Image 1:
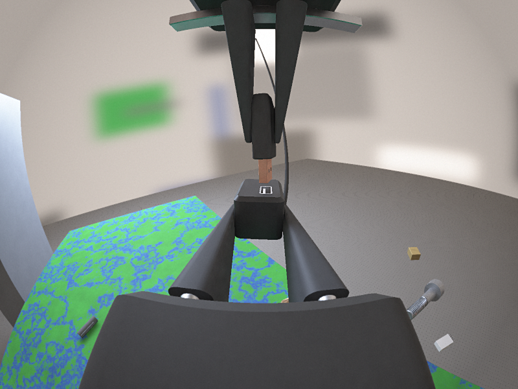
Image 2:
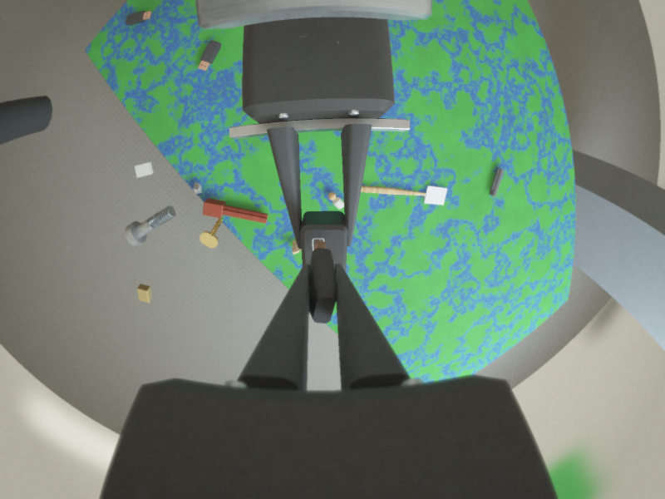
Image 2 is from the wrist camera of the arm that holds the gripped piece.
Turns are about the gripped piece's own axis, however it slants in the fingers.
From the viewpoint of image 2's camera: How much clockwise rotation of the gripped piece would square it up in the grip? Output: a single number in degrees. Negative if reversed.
-11
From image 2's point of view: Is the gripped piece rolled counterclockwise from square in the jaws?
no
